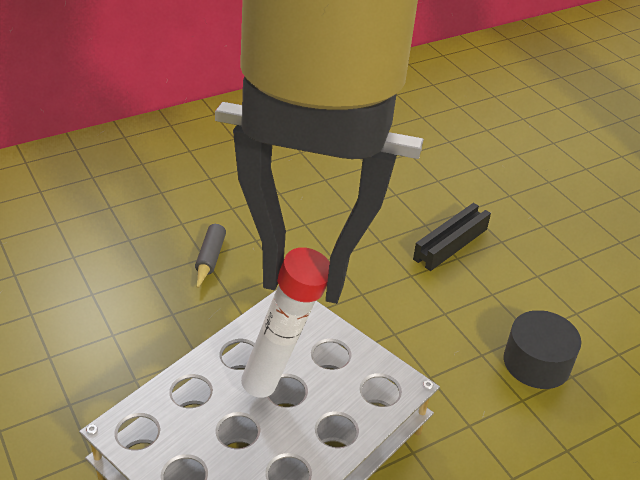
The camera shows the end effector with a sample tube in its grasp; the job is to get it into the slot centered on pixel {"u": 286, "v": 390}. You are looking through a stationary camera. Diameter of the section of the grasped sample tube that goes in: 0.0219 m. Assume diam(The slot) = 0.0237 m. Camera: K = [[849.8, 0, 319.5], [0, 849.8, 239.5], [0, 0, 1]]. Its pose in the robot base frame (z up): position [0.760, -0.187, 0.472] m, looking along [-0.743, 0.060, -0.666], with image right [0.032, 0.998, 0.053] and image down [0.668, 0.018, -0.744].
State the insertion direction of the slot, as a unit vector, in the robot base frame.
[0.00, 0.00, -1.00]
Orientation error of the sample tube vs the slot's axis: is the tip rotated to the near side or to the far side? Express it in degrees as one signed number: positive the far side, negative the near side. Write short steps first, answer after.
If it were straight, the sample tube would be seen about 39° from end-on
It's seen about 36° from end-on
Its rear end leans 39 - 36 = 3° to the near side, so its tip points to the far side
Answer: 3
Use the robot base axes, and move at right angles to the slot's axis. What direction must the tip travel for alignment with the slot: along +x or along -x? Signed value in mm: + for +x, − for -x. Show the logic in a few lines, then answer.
Move right ≈ 17.5 mm, along [0.01, 1.00, 0.00]
Move to the far side ≈ 2.3 mm, along [-1.00, 0.01, 0.00]
x: 17.5 × 0.01 + 2.3 × -1.0 = -2.1 mm
Answer: -2.1
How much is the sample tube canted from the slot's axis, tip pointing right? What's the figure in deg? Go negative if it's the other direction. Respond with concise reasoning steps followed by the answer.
Tip at [258, 383]
50 mm back along its center line: [279, 334]
If it were straight, that would be at [258, 327]
The difference has a component of 20.6 px right
At about 1.75 px/mm, that's 20.6 / 1.75 = 11.8 mm
Its rear end leans asin(11.8 / 50) = 14° that way, so its tip points left
Answer: -14
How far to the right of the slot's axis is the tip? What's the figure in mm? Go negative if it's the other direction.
-17.5
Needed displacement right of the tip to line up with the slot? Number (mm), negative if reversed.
17.5
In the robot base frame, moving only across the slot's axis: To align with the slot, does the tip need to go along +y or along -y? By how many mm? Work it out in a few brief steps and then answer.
Move right ≈ 17.5 mm, along [0.01, 1.00, 0.00]
Move to the far side ≈ 2.3 mm, along [-1.00, 0.01, 0.00]
y: 17.5 × 1.0 + 2.3 × 0.01 = 17.5 mm
Answer: +y, 17.5 mm
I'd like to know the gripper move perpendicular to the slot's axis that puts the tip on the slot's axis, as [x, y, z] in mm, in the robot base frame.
[-2.1, 17.5, 0.0]
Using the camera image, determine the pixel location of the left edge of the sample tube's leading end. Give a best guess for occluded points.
[242, 380]
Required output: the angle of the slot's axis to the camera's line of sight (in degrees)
38°
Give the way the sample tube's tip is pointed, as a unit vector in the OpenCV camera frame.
[-0.29, 0.67, 0.68]
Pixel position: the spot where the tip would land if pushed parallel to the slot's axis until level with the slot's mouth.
[258, 393]
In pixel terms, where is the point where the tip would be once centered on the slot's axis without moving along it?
[287, 380]
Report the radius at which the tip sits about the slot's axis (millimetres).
17.7 mm
